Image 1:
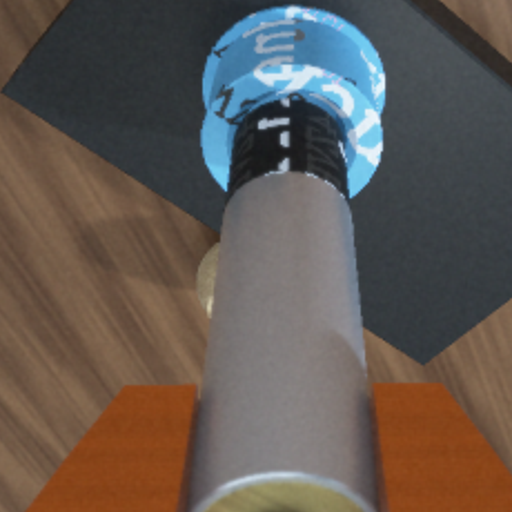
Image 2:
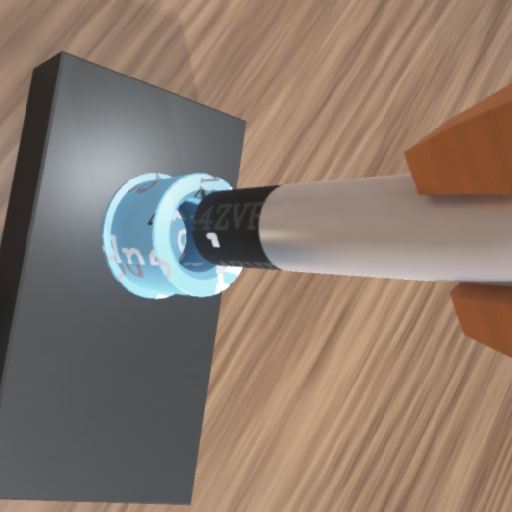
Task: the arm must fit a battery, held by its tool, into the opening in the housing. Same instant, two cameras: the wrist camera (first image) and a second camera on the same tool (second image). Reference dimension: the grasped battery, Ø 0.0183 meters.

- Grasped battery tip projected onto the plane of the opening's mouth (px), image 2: (209, 228)
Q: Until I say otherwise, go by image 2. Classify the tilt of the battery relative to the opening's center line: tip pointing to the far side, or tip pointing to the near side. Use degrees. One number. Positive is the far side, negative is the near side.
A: -1
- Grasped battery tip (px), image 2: (220, 228)
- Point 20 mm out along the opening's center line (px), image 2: (269, 233)
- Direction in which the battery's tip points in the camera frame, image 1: [-0.04, -0.47, 0.88]
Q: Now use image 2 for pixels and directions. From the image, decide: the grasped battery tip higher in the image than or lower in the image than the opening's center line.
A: Higher
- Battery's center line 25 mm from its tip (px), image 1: (287, 247)
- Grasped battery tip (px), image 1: (288, 145)
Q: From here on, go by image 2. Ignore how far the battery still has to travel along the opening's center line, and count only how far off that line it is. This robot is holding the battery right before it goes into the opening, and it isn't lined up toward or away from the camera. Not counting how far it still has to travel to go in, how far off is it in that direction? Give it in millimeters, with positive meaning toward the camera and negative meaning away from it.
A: -1.9 mm
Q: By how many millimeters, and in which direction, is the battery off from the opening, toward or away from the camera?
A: 1.9 mm away from the camera
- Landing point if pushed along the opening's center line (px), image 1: (289, 133)
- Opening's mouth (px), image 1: (292, 145)
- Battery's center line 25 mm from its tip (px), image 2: (311, 227)
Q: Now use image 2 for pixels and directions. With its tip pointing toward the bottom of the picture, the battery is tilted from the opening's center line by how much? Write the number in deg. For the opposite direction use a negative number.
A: -1
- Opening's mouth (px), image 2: (204, 234)
